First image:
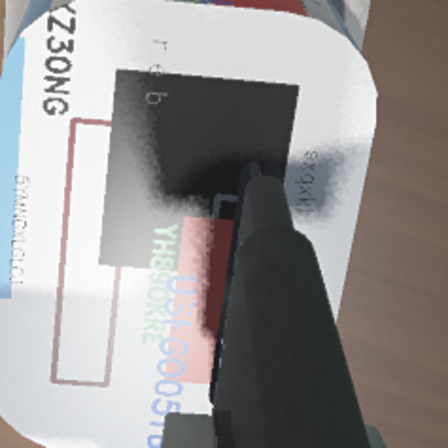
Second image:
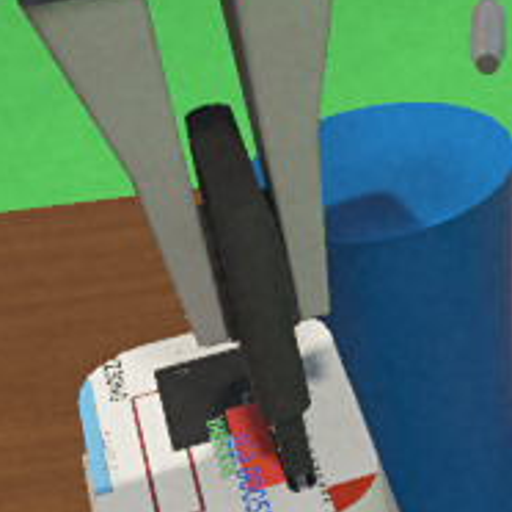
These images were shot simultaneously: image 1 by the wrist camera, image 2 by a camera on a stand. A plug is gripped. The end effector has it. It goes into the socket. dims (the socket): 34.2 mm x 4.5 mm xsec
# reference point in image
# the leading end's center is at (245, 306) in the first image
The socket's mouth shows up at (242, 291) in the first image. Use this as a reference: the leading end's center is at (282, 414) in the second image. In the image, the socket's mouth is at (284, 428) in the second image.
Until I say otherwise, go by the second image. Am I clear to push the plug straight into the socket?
Yes. It's lined up and straight, so guide it straight in.
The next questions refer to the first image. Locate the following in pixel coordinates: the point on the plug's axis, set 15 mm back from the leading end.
(260, 409)
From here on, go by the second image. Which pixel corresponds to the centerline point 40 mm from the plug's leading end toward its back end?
(230, 192)
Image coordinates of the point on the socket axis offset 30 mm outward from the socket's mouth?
(246, 265)
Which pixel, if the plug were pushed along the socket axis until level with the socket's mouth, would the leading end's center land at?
(285, 428)
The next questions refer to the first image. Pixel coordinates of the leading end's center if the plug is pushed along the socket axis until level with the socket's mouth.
(243, 291)
